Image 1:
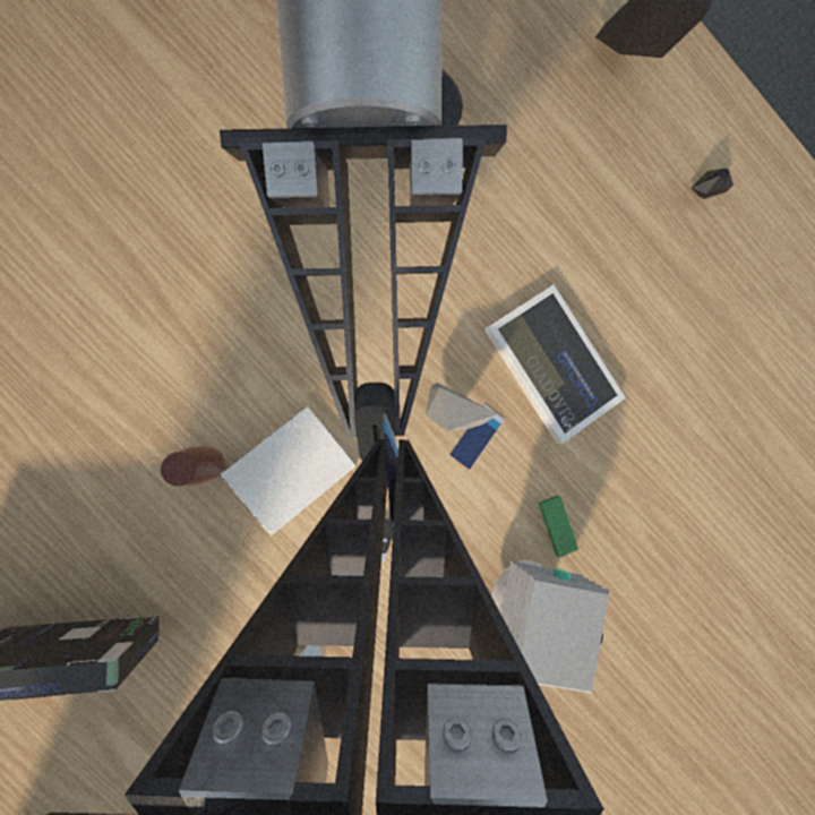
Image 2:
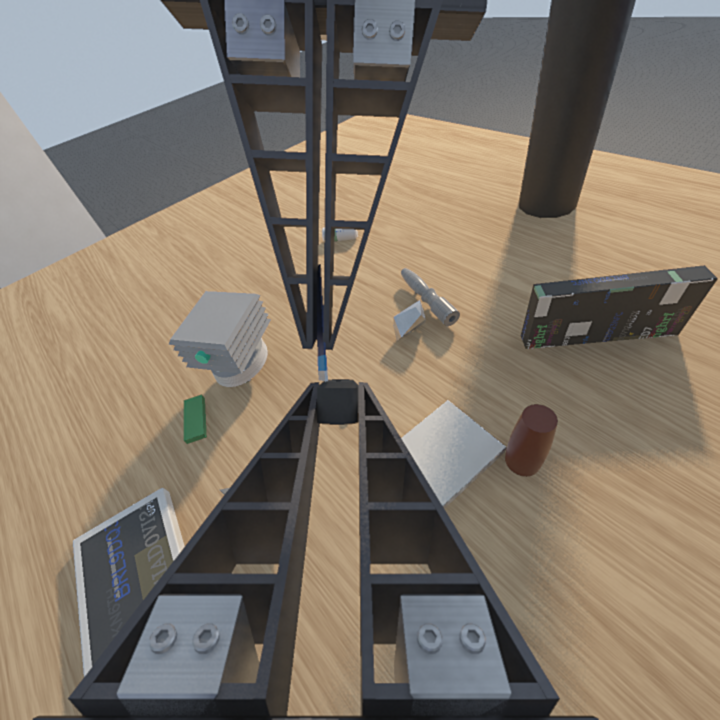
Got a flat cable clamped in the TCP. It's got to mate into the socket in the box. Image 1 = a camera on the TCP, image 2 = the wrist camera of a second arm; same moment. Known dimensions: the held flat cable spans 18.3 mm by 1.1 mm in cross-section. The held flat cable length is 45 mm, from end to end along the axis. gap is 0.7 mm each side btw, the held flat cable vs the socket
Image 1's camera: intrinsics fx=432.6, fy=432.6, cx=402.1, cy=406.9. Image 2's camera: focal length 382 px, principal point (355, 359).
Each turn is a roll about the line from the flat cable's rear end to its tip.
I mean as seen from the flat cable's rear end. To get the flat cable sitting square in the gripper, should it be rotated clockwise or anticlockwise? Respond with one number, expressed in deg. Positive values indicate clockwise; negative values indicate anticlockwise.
+13.4
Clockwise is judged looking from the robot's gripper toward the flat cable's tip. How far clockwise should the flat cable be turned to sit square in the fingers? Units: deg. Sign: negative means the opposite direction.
+13.4
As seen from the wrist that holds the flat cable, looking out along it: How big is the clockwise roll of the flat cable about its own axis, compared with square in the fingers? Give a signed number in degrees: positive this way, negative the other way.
-13.4
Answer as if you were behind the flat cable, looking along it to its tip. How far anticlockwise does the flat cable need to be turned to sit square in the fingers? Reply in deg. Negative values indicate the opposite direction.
-13.4
